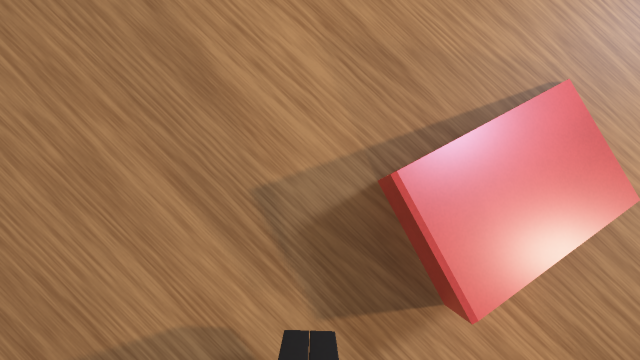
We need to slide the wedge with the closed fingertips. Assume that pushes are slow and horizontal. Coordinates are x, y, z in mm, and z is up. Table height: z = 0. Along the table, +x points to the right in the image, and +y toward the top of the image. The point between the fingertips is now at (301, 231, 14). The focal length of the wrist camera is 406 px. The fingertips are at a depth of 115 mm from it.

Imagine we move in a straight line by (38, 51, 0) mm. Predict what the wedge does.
It slides, and turns clockwise by about 30° (seen from above).
